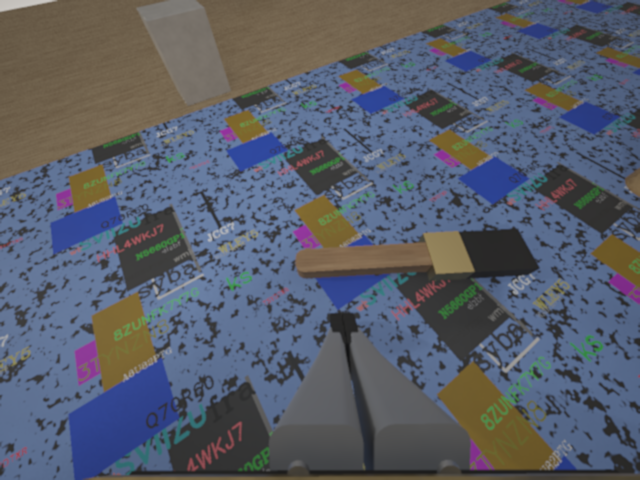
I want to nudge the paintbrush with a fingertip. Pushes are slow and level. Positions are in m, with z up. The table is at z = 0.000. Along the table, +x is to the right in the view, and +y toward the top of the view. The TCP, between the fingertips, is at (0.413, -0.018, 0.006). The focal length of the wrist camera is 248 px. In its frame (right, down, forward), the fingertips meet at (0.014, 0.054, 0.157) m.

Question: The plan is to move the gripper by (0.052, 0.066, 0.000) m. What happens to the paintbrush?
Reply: It slides, and turns clockwise by about 25° (seen from above).

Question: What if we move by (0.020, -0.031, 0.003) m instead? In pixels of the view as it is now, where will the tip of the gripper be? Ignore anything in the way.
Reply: (380, 381)

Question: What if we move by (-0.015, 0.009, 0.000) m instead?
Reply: (317, 310)

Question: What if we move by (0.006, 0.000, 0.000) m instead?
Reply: (350, 325)
